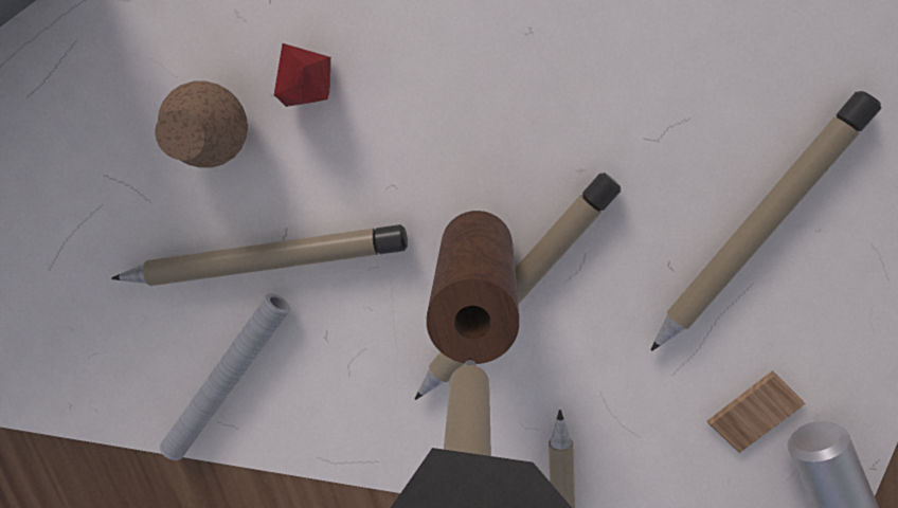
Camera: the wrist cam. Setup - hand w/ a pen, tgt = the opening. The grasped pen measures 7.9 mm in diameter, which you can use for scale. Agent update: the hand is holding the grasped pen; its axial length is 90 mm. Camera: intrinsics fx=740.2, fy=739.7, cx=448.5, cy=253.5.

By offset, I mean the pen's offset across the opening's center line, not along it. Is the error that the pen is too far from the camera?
Yes

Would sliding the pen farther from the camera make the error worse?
Yes

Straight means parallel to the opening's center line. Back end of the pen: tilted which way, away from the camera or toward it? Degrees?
Toward the camera, 5°
